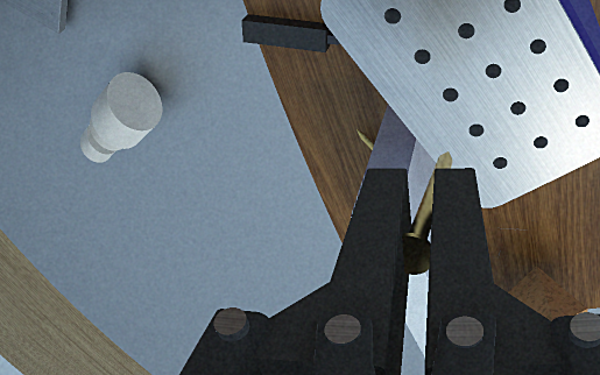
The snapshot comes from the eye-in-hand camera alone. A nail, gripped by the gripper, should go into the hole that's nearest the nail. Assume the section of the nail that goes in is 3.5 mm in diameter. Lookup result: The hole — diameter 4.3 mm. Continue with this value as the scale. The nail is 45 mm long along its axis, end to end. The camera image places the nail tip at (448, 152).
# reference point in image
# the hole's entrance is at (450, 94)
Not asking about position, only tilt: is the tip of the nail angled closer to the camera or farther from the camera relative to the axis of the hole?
farther

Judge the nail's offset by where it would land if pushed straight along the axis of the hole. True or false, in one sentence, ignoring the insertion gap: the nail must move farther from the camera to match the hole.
False, it must not move farther from the camera.

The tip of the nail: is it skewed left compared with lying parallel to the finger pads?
no

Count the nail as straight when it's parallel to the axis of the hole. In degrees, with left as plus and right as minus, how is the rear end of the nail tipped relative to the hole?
+7°
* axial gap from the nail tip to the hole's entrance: 21.0 mm
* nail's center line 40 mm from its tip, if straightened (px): (445, 279)
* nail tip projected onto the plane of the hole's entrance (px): (449, 107)
